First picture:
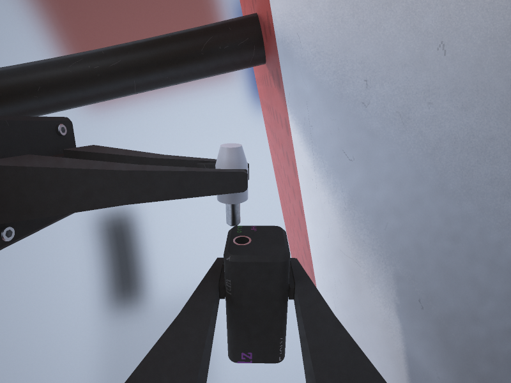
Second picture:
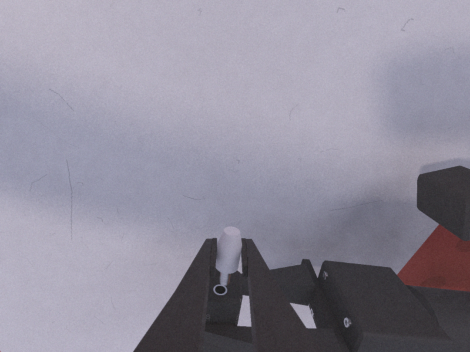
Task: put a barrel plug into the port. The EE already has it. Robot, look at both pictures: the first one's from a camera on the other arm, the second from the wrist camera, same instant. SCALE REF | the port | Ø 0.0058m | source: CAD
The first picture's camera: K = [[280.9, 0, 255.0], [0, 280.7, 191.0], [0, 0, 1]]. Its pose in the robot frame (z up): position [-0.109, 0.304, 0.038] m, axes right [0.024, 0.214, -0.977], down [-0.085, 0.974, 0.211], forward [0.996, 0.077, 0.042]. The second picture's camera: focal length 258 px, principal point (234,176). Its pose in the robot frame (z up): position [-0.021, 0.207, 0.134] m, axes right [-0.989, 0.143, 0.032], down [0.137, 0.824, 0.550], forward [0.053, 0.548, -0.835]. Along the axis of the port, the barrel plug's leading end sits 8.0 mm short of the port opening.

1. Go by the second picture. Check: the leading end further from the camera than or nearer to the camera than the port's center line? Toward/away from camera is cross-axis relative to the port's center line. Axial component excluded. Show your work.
The second picture: leading end at (224,282), port at (220,289)
The first picture: leading end at (233,224), port at (242,240)
Let g be the gap along the axis, d the offset away from the second picture's camera, and s the offset to the right in the second picture
s ≈ 1.4 mm
In the second picture it looks 3.5 mm out along the axis: 0.71 g + 0.7 d = 3.5
In the first picture it looks -3.3 mm across the axis (right is positive): 0.99 d - 0.14 s = -3.3
Solving: g = 8.0 mm, d = -3.1 mm
=> nearer
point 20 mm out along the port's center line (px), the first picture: (241,194)
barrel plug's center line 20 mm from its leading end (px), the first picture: (232,175)
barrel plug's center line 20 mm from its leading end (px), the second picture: (228,250)
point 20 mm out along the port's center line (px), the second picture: (224,259)
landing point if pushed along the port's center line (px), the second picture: (222,294)
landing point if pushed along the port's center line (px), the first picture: (233,241)
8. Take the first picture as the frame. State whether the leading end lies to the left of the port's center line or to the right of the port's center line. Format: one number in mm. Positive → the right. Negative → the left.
-3.3
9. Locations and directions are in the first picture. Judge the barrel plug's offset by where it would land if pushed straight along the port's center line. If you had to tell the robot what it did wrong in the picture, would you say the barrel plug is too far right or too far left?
I'd say it's too far left.
